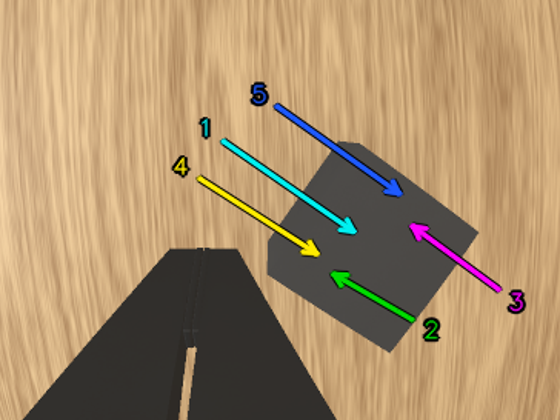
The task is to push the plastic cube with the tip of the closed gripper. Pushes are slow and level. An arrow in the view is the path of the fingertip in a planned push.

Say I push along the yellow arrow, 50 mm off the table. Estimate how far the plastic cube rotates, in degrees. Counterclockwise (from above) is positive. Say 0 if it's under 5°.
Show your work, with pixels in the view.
The push goes from (199, 178) to (316, 253).
In the view, it goes mostly right.
The center of mass is at (363, 238). Projected to the push's height, it's at (373, 249).
The push's line passes below the center of mass.
Pushing right, below the center of mass, turns it counterclockwise.
Answer: 20
